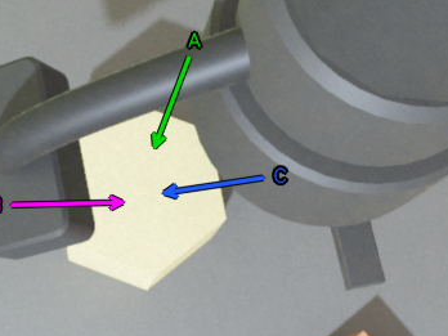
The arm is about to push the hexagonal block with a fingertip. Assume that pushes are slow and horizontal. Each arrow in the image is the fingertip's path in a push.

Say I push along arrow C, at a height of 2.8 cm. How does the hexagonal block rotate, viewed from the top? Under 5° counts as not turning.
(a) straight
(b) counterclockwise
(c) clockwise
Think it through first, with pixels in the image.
The push goes from (262, 178) to (165, 192).
In the image, it goes mostly left.
The center of mass is at (136, 198).
The push's line passes through the center of mass.
Pushing left, through the center of mass, slides it with almost no turn.
Answer: a
